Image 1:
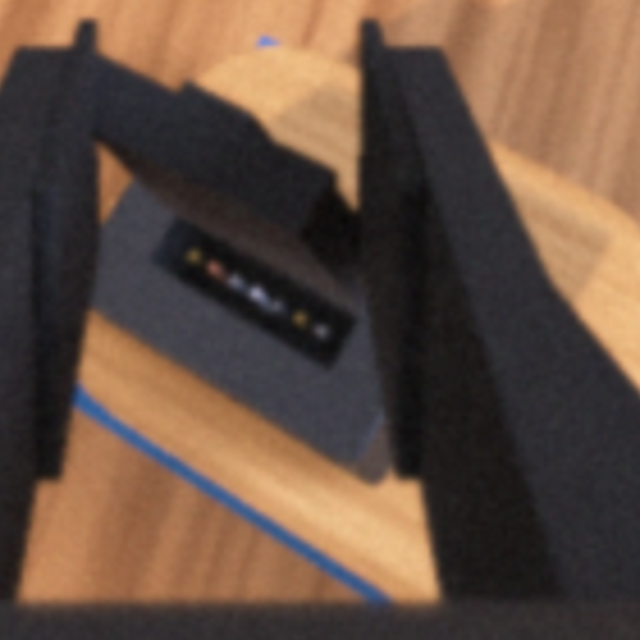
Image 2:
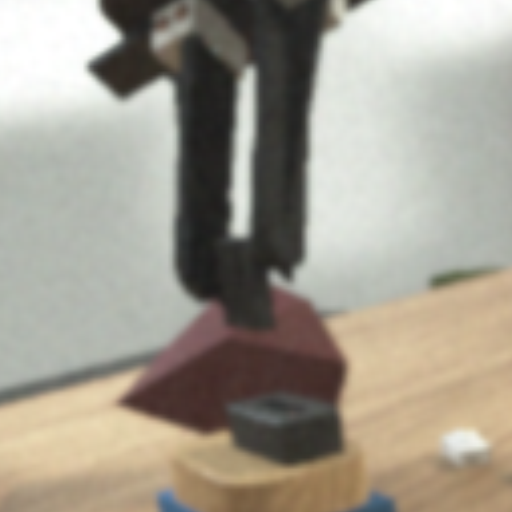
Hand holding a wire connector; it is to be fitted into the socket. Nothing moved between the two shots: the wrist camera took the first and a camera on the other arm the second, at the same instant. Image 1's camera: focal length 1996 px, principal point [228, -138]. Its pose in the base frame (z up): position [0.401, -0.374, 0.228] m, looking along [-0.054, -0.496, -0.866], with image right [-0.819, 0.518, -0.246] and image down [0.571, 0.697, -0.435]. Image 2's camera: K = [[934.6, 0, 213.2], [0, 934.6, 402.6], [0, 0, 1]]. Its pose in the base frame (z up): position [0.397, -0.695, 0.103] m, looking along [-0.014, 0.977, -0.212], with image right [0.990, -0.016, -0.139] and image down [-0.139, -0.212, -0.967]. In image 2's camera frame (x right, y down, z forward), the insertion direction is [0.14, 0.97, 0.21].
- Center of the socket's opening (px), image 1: [252, 289]
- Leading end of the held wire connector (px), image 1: [277, 235]
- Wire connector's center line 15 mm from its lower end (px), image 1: [228, 180]
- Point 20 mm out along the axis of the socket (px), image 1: [198, 231]
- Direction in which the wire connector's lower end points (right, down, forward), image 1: [0.27, 0.44, 0.85]
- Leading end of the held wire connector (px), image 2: [249, 327]
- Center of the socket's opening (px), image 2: [281, 406]
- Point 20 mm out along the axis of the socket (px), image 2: [272, 336]
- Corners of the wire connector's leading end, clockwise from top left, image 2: [224, 326], [239, 322], [276, 329], [260, 332]
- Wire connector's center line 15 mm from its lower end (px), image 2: [243, 274]
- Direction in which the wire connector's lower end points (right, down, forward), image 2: [0.12, 0.96, 0.24]
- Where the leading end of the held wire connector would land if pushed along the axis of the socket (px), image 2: [260, 405]
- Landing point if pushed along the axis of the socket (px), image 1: [330, 300]
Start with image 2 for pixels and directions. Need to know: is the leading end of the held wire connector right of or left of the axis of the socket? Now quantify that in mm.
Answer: Left, 5.9 mm
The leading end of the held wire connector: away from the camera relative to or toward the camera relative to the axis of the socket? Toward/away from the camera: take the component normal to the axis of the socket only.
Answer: Away
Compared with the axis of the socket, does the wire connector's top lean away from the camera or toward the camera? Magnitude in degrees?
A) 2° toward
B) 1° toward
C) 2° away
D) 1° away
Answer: A
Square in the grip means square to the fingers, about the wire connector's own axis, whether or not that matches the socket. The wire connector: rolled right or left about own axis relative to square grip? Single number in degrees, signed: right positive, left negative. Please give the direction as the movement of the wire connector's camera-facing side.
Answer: -31
